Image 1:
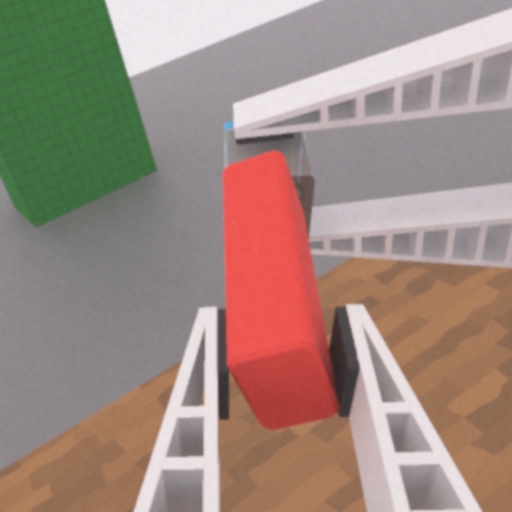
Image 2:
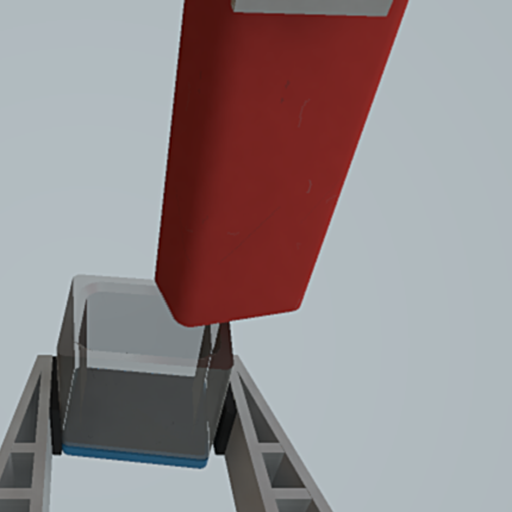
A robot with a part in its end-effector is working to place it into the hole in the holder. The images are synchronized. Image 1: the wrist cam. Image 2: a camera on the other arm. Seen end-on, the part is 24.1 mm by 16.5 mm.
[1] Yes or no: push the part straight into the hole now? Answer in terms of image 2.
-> No. Twist the part 20 degrees clockwise, as seen from its tail end. Shift the part 13.8 mm to the left and 3.5 mm nearer to the camera. Then guide it straight in.
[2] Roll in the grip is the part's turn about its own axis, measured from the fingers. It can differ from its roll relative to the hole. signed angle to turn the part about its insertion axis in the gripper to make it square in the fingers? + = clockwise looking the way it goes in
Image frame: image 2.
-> +20°
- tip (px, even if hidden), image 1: (264,193)
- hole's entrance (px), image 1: (268,224)
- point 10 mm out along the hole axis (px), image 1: (270,245)
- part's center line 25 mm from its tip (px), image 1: (270,253)
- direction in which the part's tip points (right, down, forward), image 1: [-0.02, -0.69, 0.72]
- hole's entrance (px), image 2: (146,317)
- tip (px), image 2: (224,294)
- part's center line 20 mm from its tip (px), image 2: (246,197)
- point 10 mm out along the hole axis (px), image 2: (150,276)
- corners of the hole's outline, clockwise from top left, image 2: (87,284), (210,294), (214,355), (76,343)
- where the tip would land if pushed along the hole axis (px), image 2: (219,316)
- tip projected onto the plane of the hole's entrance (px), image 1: (263,182)
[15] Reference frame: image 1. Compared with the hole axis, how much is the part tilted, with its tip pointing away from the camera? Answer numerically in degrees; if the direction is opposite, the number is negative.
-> 0
